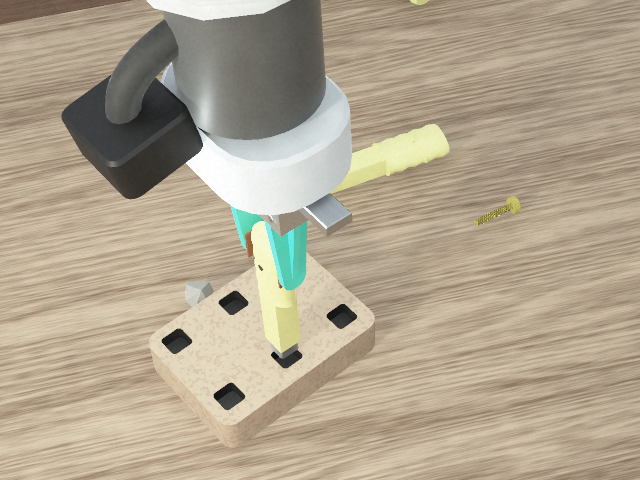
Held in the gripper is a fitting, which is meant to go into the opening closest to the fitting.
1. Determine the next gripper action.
Turn the fitting 2° anticlockwise, as seen from its rear end. Move the fitting 0.8 mm to the right and 4.5 mm toward the viewer. Then slide it straight in.

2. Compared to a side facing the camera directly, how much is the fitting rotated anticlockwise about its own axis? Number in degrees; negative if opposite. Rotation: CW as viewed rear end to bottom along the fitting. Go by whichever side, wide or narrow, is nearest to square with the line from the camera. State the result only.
31

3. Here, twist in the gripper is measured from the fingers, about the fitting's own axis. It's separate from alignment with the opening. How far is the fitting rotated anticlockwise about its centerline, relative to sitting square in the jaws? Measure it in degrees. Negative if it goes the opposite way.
0
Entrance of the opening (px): [286, 355]
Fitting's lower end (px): [284, 347]
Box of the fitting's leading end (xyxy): [269, 336, 298, 359]
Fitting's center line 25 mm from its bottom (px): [280, 317]
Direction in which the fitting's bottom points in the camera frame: [0.05, 0.66, 0.75]
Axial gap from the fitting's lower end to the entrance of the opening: 0.3 mm
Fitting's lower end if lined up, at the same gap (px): [286, 355]
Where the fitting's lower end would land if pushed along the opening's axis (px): [284, 348]
